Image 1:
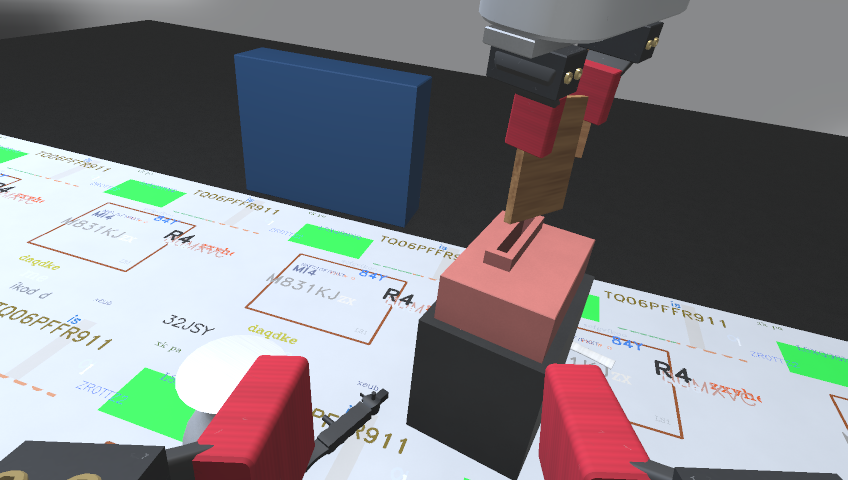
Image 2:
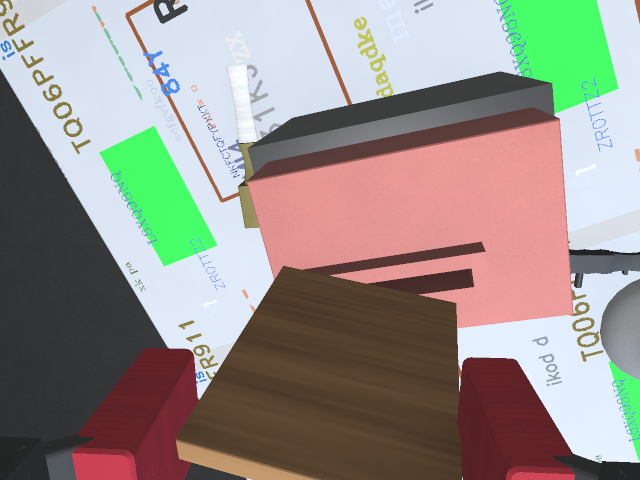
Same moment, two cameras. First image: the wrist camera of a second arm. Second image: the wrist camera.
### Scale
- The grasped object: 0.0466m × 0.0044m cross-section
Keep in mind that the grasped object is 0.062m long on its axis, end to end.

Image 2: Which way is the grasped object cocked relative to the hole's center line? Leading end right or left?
right
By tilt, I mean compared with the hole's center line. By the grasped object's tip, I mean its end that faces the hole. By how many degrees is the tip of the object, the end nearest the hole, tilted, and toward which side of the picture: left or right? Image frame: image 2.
5° to the right
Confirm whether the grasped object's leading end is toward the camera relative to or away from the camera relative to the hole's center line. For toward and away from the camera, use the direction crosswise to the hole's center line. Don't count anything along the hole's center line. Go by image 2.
toward
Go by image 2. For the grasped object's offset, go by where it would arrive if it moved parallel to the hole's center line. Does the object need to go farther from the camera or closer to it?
Farther from the camera, by 5 mm.
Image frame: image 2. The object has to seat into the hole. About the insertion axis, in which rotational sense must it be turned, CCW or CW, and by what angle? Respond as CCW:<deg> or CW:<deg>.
CCW:20
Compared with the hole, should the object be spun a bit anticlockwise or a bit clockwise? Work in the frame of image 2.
anticlockwise
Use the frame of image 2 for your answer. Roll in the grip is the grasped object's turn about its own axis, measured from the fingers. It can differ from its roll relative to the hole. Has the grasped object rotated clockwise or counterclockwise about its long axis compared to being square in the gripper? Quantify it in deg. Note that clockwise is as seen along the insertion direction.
clockwise, 7°
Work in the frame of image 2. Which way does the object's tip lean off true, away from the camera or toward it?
Toward
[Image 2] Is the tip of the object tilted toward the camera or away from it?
toward
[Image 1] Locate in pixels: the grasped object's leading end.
(534, 215)
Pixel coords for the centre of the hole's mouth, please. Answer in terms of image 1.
(517, 232)
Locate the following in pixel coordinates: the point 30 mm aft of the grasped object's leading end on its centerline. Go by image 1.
(545, 160)
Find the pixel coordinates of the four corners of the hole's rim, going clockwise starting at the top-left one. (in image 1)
(525, 214), (535, 217), (506, 253), (496, 249)
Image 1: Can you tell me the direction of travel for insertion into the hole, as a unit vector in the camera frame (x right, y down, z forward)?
[-0.09, 0.85, 0.52]
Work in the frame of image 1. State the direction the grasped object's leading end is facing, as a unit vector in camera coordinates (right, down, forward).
[-0.10, 0.90, 0.43]
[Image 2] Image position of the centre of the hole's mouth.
(387, 289)
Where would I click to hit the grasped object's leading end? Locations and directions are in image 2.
(366, 290)
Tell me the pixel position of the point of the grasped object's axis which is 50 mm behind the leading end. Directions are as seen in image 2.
(326, 431)
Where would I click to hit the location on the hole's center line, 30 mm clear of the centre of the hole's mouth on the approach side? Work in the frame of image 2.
(385, 347)
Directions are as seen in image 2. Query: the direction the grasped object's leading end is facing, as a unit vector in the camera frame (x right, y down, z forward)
[0.22, -0.42, 0.88]
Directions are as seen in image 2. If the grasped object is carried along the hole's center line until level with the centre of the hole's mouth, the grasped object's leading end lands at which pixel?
(368, 273)
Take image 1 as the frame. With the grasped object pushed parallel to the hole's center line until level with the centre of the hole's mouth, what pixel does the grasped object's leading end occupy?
(530, 232)
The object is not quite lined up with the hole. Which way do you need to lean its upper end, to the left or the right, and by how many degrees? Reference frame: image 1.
To the right, 2°
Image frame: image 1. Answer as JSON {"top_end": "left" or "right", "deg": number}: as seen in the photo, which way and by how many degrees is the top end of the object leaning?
{"top_end": "left", "deg": 2}
